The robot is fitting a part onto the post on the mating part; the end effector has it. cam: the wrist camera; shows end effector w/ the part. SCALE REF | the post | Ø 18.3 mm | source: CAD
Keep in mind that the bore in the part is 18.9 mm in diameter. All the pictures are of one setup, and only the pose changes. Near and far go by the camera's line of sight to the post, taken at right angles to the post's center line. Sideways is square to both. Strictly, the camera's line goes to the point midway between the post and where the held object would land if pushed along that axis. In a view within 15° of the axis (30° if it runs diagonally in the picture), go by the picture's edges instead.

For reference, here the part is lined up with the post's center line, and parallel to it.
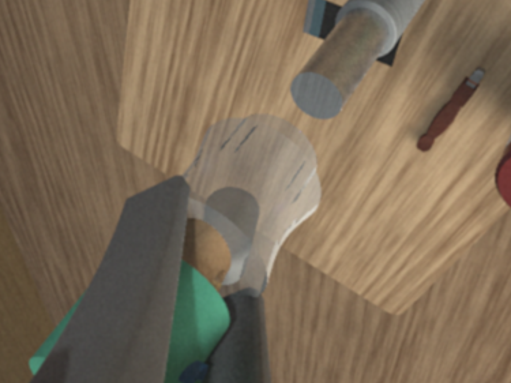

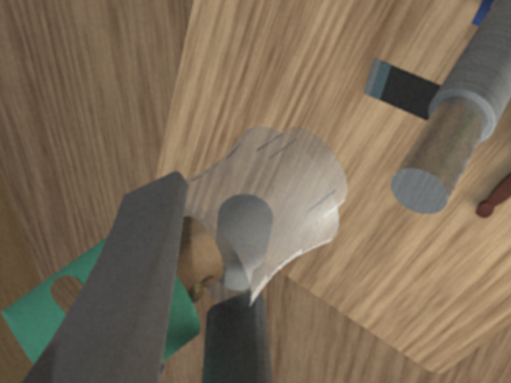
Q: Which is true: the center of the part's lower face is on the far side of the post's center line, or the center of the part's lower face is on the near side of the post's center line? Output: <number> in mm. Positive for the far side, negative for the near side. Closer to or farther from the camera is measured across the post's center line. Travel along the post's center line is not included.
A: -9.4
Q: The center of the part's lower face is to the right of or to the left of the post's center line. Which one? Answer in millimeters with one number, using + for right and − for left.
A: -30.1
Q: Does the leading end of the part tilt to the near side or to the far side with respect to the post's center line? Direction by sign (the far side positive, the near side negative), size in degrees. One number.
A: -7.3
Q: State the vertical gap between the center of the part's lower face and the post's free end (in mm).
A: 23.5

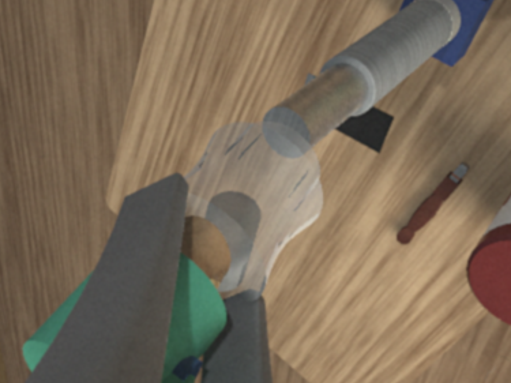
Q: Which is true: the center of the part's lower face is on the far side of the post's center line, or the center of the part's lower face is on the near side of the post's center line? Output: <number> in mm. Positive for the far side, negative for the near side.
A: -6.2
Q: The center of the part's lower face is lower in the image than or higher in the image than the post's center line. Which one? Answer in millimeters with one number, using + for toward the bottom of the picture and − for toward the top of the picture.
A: 5.1
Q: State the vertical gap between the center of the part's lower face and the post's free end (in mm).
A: 15.7

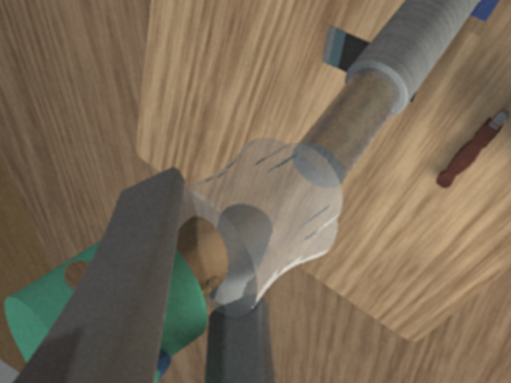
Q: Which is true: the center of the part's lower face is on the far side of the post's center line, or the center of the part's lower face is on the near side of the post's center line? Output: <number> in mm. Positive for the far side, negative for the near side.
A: -2.9
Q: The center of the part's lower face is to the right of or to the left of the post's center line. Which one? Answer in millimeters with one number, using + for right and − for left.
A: 0.7
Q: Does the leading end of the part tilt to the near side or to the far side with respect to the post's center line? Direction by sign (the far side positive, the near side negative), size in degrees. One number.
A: 5.2
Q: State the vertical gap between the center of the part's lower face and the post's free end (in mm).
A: 10.0

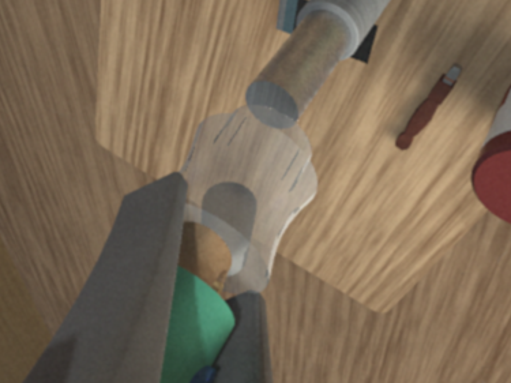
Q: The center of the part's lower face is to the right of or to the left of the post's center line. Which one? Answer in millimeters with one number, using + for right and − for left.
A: 5.5
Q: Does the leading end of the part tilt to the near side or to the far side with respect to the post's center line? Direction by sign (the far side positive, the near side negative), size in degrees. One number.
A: -2.6
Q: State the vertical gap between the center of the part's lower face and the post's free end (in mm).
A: 11.6
